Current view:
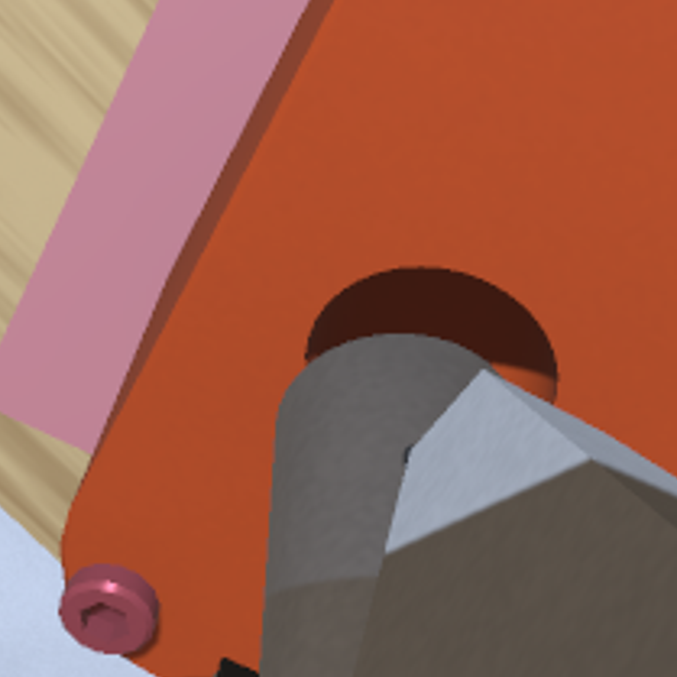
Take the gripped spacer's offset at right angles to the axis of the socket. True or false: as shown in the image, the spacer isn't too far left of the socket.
False
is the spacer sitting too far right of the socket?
no
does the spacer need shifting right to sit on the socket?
yes
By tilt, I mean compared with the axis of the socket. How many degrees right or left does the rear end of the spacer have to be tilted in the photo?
8.3° left.
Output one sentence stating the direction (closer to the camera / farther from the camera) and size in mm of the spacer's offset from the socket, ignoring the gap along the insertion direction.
The spacer is 3 mm farther from the camera.
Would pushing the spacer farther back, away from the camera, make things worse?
Yes
